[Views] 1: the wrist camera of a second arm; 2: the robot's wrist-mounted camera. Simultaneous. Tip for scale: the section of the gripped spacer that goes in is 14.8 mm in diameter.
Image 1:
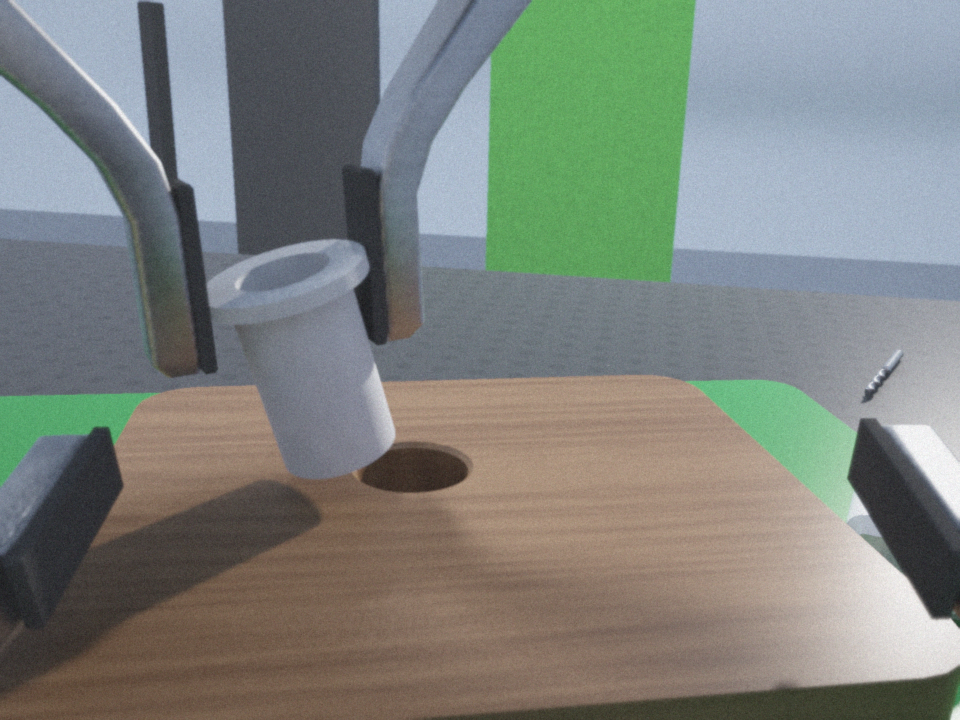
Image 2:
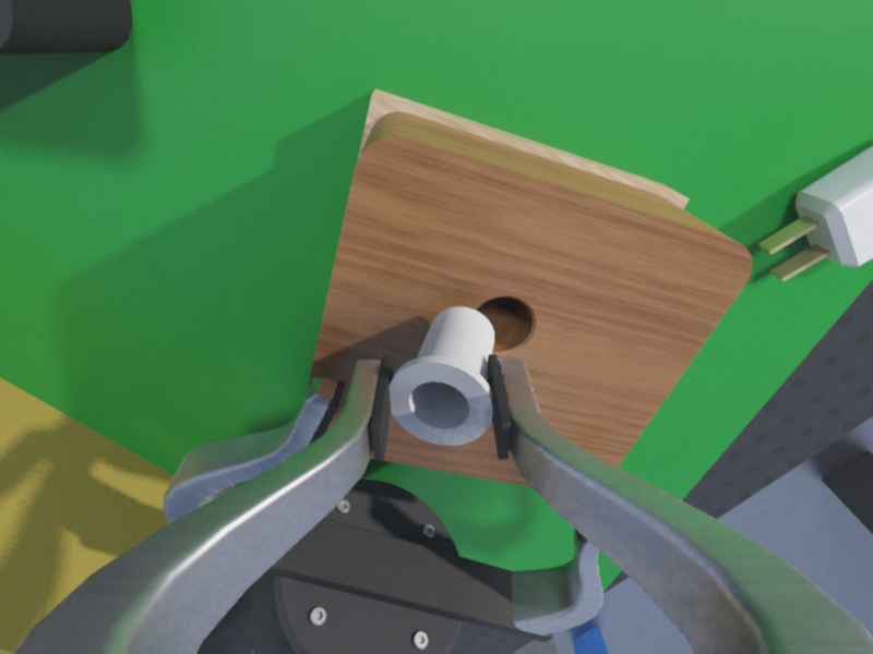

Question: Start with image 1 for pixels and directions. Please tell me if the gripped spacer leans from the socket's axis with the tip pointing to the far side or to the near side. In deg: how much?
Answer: Far side, 6.6 deg
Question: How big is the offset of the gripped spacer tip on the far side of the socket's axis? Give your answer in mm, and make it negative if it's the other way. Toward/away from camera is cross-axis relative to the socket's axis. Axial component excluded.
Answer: -2.6
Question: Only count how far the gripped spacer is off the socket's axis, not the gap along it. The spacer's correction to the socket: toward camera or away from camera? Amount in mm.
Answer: Away from camera, 2.6 mm.
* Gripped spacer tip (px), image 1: (339, 445)
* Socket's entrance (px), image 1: (412, 465)
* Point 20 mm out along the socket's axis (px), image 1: (412, 323)
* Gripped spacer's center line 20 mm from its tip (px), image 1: (294, 307)
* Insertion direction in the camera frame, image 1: [-0.02, 0.95, 0.32]
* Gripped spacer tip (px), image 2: (462, 335)
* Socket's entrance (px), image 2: (501, 326)
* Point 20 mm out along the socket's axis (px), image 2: (518, 377)
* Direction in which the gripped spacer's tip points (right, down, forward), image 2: [0.22, -0.52, 0.82]
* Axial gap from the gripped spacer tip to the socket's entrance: 4.3 mm
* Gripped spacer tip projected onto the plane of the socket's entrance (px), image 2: (460, 325)
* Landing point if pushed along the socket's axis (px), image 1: (340, 475)
